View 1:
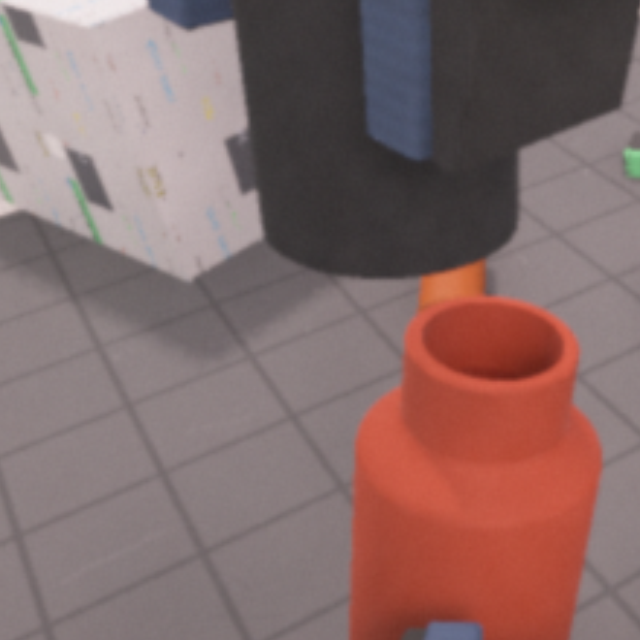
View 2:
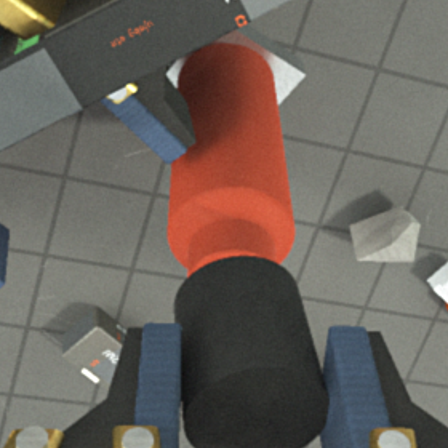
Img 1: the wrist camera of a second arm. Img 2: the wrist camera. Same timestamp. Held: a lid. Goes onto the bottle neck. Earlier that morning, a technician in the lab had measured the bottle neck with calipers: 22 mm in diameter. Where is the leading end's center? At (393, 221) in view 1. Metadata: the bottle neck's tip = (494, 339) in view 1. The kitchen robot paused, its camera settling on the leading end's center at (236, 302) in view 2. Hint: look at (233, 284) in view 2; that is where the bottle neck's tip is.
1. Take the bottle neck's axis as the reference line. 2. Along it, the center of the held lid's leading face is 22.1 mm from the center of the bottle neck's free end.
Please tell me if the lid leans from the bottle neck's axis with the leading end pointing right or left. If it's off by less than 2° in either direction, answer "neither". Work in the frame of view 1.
right
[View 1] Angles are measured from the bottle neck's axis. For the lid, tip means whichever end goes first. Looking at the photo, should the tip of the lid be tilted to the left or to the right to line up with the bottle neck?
To the left.
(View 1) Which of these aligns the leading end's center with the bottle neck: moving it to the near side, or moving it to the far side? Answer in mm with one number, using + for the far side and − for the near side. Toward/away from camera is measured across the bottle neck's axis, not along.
13.0
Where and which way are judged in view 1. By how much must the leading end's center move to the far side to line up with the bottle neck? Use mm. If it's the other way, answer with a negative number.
13.0
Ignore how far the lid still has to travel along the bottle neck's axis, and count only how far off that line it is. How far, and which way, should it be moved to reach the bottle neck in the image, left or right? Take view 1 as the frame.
12.3 mm right
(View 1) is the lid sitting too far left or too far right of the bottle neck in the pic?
too far left
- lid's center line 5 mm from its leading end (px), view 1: (390, 176)
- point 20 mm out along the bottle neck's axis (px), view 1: (510, 197)
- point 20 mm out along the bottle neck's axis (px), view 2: (235, 352)
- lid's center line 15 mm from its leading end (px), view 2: (247, 360)
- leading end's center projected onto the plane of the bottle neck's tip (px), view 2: (233, 228)
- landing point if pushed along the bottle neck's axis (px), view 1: (384, 393)
